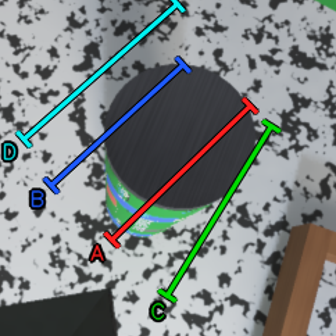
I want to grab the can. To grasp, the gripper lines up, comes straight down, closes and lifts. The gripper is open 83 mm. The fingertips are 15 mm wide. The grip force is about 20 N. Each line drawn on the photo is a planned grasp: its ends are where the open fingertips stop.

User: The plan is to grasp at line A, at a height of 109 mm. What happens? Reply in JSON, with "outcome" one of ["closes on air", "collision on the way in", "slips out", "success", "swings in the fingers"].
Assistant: {"outcome": "success"}
